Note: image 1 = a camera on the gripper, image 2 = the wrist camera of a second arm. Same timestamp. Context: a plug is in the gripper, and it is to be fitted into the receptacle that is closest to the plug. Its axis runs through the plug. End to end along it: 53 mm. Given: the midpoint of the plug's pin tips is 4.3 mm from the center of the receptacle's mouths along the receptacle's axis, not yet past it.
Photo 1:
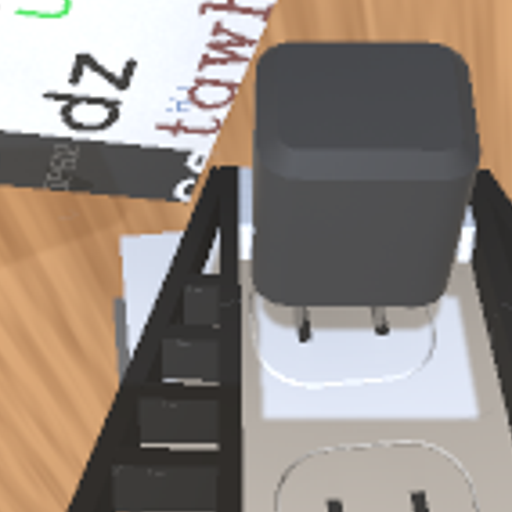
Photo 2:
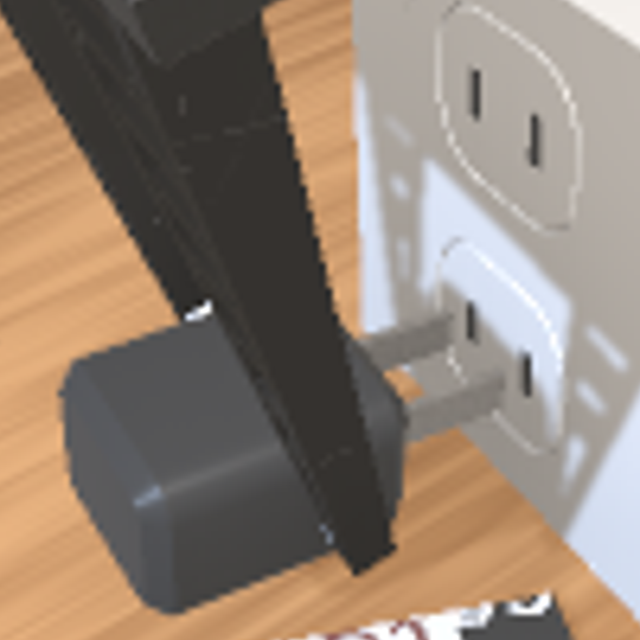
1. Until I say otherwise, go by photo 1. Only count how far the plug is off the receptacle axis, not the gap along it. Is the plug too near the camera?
Yes
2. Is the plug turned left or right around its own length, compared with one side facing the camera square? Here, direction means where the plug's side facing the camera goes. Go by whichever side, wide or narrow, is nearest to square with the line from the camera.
Right
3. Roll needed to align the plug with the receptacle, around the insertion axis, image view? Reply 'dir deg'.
ccw 6.6
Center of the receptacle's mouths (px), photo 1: (341,320)
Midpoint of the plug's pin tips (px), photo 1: (337,311)
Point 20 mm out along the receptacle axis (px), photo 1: (351,249)
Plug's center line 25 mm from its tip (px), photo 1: (349,219)
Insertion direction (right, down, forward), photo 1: [0.02, 0.61, 0.79]
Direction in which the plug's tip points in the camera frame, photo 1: [0.02, 0.60, 0.80]
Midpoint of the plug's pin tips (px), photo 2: (475,356)
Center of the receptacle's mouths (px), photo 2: (498,347)
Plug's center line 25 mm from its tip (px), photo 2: (305,419)
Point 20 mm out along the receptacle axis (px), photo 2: (366,397)
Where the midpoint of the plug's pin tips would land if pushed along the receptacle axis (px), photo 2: (503,346)
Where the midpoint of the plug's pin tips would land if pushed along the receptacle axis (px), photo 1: (335,325)
